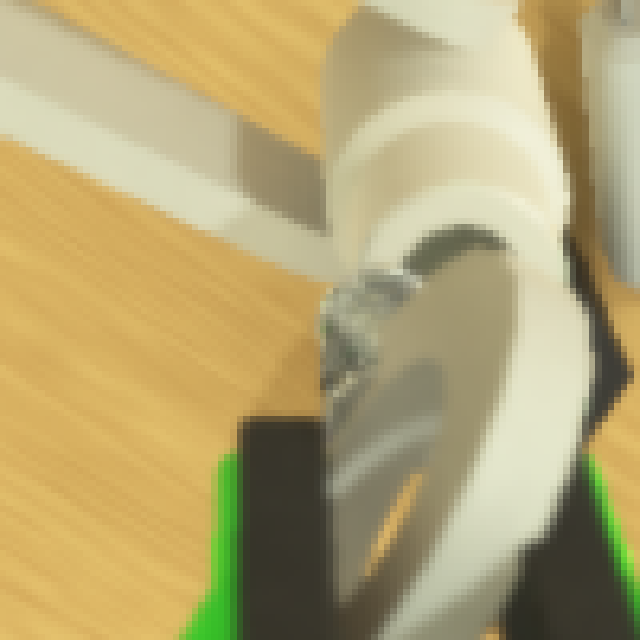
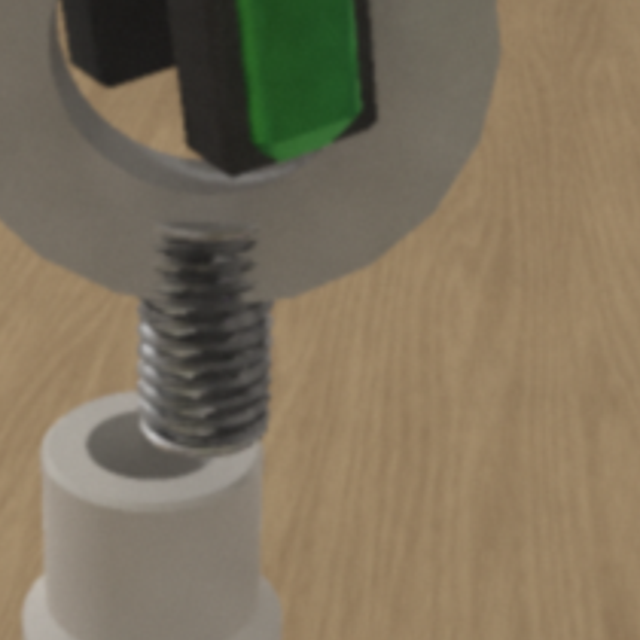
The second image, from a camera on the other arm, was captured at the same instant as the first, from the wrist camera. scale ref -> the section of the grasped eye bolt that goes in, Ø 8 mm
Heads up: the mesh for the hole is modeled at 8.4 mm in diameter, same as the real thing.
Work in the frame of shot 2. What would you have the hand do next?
Shift the grasped eye bolt 3.1 mm to the left and 4.6 mm away from the viewer. Then slide it straight in.
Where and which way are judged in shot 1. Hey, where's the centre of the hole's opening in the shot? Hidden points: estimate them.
[460, 283]
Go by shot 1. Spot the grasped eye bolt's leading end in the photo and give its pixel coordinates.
[378, 319]
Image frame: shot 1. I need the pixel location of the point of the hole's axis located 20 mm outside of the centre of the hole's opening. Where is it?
[484, 429]
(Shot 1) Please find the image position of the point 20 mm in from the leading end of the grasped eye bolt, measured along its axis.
[393, 472]
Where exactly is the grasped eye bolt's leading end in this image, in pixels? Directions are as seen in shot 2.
[203, 424]
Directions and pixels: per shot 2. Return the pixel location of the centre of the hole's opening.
[152, 443]
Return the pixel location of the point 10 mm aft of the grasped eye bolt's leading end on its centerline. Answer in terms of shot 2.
[205, 274]
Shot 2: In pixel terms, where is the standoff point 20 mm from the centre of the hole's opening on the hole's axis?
[152, 149]
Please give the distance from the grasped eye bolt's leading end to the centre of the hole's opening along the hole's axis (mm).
4.2
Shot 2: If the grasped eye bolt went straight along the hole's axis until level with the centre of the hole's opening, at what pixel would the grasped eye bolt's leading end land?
[203, 484]
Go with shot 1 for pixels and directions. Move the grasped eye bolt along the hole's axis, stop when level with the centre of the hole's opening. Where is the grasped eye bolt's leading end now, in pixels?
[375, 291]
